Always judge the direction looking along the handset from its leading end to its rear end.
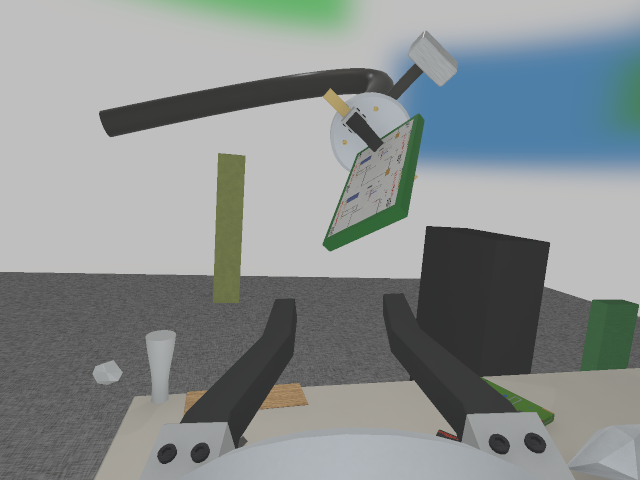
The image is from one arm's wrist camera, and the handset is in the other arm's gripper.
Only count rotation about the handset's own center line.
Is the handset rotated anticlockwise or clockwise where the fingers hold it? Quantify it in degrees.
Clockwise, 6°
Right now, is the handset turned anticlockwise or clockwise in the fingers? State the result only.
Clockwise
